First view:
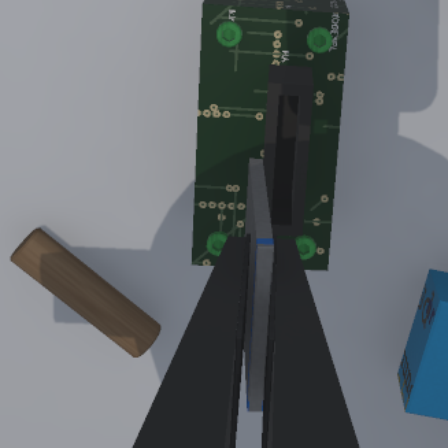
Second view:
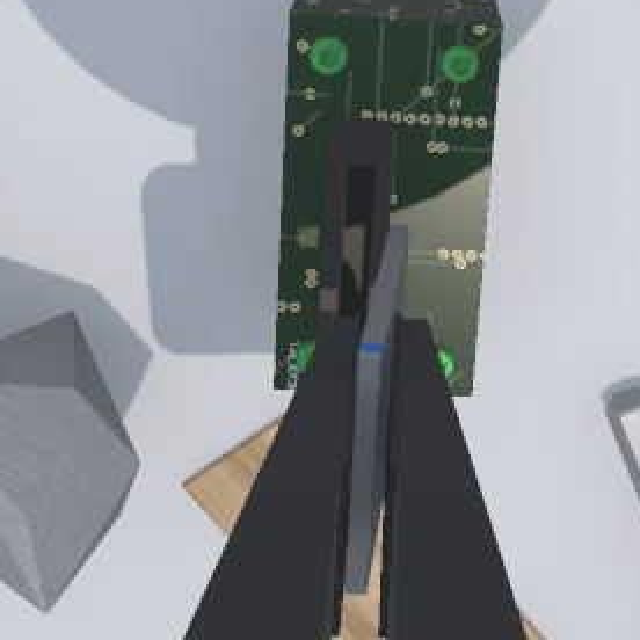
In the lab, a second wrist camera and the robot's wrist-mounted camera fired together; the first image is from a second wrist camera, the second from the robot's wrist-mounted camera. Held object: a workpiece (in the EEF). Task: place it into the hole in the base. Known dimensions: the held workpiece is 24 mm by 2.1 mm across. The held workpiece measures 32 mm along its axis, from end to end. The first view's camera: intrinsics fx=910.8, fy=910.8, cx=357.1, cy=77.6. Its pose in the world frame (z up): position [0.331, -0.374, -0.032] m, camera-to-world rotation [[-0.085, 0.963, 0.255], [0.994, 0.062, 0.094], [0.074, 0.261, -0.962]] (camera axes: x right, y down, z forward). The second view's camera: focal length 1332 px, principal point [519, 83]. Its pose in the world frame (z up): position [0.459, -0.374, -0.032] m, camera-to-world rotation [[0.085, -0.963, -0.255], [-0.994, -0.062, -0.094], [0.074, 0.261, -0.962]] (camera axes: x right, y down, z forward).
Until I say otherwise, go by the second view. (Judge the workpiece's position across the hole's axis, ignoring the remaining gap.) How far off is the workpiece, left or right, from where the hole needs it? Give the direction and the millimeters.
5.3 mm right
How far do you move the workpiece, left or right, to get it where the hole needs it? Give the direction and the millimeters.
5.3 mm left
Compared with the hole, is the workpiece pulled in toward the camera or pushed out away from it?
Pulled in
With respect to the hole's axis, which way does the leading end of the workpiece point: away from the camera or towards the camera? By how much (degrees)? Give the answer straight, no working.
0°
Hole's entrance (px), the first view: [285, 161]
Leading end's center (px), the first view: [251, 227]
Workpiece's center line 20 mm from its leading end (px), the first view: [256, 287]
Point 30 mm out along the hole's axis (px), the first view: [285, 228]
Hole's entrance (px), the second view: [354, 260]
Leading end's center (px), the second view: [393, 324]
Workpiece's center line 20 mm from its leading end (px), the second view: [375, 412]
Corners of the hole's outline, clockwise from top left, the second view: [344, 164], [376, 166], [364, 351], [334, 350]
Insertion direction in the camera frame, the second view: [-0.07, -0.26, 0.96]
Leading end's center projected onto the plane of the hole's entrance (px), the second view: [396, 242]
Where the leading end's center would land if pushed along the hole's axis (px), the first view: [256, 173]
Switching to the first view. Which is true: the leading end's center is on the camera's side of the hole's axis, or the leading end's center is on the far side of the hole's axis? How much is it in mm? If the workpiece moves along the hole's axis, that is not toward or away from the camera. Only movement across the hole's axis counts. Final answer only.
2.6 mm to the far side
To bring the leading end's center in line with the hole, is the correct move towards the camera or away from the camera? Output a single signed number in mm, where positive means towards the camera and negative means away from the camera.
2.6
